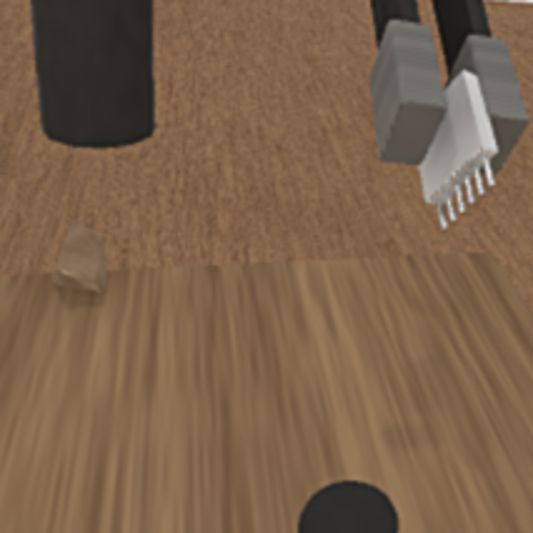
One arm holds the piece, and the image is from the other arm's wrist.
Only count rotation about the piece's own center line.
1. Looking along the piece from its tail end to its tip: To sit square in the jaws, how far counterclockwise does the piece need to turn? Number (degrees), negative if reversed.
-17
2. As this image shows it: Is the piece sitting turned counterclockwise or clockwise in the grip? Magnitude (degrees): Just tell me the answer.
clockwise, 17 degrees
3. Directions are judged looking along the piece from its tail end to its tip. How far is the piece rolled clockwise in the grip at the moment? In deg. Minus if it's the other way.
-17
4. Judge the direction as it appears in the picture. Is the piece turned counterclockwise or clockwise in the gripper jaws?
clockwise
